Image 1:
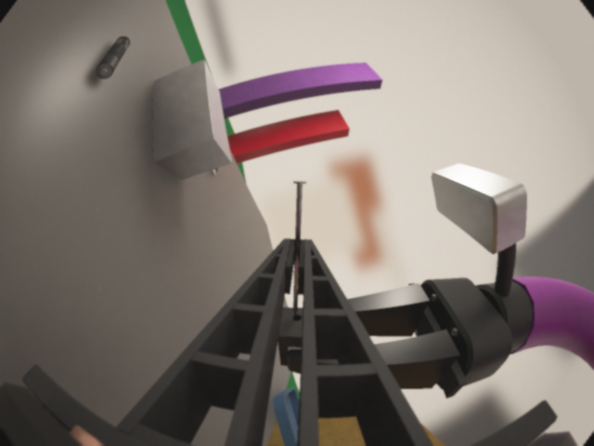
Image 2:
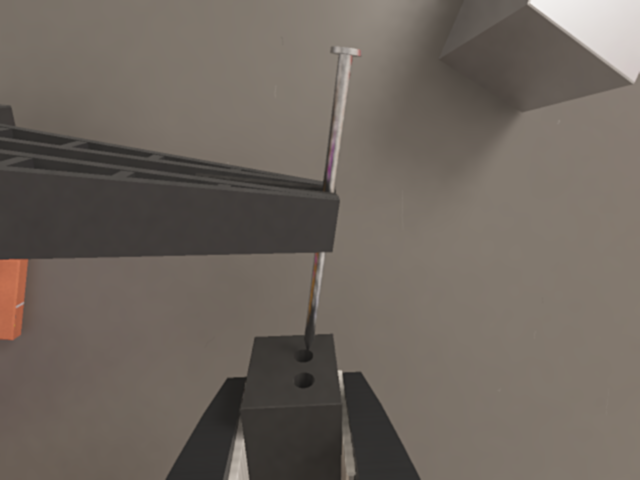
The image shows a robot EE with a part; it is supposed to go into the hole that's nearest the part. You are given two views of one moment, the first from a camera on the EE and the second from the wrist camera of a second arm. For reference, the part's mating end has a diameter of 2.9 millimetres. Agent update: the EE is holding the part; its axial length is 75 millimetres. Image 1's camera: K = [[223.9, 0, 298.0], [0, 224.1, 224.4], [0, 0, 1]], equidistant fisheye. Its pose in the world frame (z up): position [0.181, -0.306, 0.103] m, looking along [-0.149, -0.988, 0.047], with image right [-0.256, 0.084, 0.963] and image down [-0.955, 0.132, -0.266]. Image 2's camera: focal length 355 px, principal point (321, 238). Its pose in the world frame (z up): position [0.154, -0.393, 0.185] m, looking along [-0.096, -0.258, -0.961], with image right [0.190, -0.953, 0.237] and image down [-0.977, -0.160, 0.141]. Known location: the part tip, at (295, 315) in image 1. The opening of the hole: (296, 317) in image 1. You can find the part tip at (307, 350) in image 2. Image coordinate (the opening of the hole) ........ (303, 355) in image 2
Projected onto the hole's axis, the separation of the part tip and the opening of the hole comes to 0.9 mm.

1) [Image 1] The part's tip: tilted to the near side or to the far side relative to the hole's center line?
Near side

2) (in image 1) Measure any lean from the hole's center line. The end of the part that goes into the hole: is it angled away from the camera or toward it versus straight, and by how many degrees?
Toward the camera, 7°

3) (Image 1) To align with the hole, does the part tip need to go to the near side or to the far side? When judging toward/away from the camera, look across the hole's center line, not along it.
Near side

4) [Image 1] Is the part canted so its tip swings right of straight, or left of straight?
Left

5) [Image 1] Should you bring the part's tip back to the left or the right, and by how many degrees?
The right, 3°
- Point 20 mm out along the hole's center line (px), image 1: (296, 291)
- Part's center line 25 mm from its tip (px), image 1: (296, 278)
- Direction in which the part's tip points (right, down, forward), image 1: [-0.03, 0.96, 0.26]
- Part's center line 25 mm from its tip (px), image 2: (317, 272)
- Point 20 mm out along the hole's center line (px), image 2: (301, 293)
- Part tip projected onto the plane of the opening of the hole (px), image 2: (307, 353)
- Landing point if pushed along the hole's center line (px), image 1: (295, 316)

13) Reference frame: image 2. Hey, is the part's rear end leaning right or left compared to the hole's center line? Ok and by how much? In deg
7 degrees right

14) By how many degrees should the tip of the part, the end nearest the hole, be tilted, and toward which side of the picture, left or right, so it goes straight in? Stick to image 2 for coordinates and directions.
7° to the right
